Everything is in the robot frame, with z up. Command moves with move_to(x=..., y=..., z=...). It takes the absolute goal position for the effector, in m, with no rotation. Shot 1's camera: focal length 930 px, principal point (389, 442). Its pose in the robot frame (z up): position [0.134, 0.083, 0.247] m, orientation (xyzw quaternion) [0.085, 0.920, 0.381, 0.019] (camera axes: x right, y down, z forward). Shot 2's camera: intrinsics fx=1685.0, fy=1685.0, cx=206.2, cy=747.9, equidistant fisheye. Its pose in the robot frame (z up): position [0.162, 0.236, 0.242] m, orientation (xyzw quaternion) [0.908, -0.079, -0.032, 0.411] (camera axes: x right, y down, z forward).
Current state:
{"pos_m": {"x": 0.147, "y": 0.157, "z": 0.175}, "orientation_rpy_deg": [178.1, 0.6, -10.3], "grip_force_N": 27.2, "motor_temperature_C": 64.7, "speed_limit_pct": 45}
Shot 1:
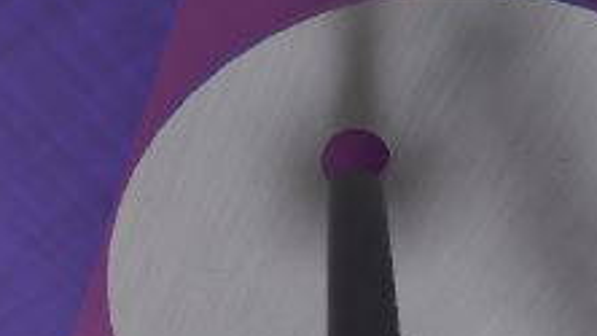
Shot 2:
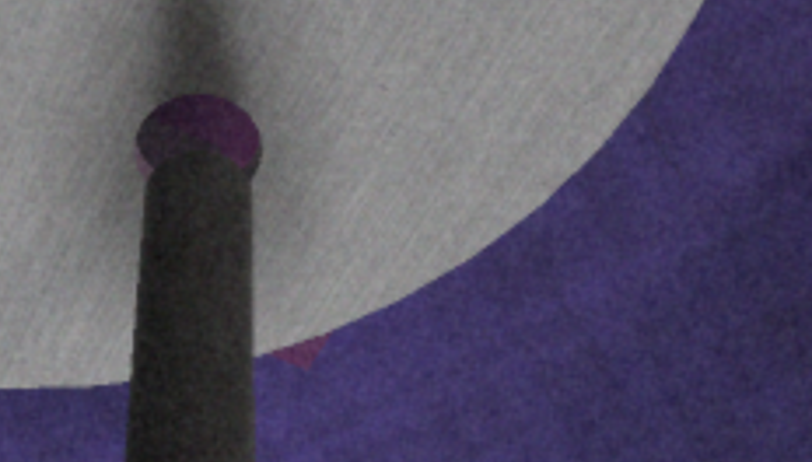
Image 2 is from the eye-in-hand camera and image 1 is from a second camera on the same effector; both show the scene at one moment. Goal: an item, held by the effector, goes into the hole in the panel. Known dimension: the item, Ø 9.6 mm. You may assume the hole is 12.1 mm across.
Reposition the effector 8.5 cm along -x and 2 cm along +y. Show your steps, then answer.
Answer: Now at {"x": 0.147, "y": 0.157, "z": 0.175}
Move by {"x": -0.085, "y": 0.020, "z": 0.000}
x: 0.147 - 0.085 = 0.062
y: 0.157 + 0.020 = 0.177
z: 0.175 + 0.000 = 0.175
Answer: move_to(x=0.062, y=0.177, z=0.175)
